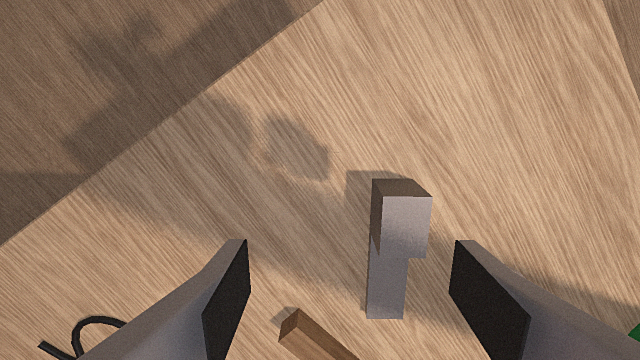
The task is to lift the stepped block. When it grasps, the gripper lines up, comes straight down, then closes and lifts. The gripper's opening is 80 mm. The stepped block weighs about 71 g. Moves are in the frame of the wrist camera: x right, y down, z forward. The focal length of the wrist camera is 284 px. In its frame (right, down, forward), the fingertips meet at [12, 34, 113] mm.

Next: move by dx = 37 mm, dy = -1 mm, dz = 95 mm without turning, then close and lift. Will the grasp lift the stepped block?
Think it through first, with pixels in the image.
Open fingertips: [331, 224] and [441, 225]
Their height above the table: 19 mm
Way in: clear.
The fingers overlap it by 24 mm from their tips.
Width at the pads: 30 mm
Once gripped, the pads press on it head-on.
Weight: about 71 g
Center of mass: [393, 234], 9 mm horizontally from the middle of where it's gripped
The pads can hold that.
Answer: Yes.

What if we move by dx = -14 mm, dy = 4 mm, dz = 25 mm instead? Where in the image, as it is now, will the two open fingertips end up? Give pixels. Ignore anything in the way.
[232, 258] and [397, 258]

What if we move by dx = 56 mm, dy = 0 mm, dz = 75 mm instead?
[362, 231] and [484, 232]

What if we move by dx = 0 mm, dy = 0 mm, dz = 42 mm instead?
[268, 242] and [415, 243]

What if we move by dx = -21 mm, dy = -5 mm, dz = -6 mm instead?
[190, 257] and [403, 259]
